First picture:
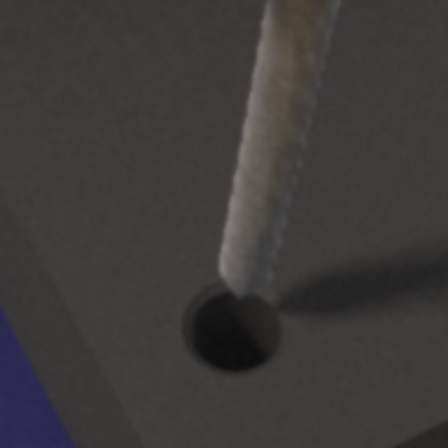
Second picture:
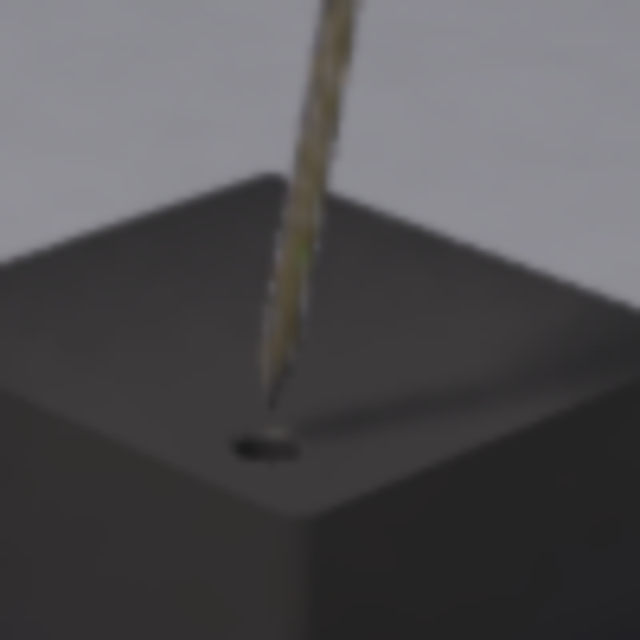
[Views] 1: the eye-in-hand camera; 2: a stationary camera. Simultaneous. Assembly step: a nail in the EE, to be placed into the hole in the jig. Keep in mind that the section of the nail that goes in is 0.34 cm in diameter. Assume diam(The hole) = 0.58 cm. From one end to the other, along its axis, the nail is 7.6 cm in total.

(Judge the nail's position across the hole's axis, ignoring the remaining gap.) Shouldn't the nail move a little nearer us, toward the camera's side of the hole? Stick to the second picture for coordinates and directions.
Yes

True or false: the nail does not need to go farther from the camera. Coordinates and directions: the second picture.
True

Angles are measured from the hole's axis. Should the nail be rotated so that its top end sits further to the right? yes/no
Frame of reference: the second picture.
no

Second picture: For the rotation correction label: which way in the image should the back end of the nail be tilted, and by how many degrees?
Left, 7°

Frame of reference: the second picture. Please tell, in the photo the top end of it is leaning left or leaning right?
right

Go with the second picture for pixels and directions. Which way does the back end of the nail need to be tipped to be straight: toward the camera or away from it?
The back end needs to be tipped away from the camera.

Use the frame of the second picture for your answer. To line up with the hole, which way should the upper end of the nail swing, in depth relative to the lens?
Away from the lens

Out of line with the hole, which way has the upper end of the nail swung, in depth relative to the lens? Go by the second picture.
Toward the lens
